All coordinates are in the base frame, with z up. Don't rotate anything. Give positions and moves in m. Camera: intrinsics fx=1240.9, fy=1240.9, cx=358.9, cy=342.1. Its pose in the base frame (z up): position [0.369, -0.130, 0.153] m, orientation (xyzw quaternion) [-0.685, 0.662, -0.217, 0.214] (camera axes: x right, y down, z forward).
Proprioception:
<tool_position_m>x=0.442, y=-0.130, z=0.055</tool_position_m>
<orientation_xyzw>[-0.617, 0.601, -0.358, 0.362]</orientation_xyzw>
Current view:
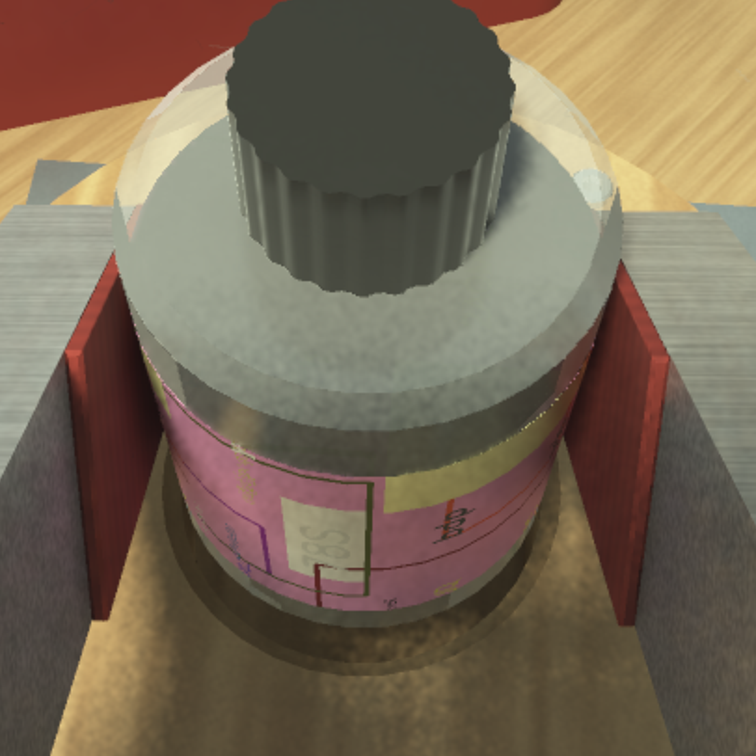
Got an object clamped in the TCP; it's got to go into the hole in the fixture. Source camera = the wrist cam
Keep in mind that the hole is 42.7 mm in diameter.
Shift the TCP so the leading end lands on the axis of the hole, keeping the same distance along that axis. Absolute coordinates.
x=0.443, y=-0.130, z=0.055
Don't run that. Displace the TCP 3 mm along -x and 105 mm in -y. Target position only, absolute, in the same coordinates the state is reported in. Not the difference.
x=0.439, y=-0.235, z=0.055
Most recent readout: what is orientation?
[-0.617, 0.601, -0.358, 0.362]
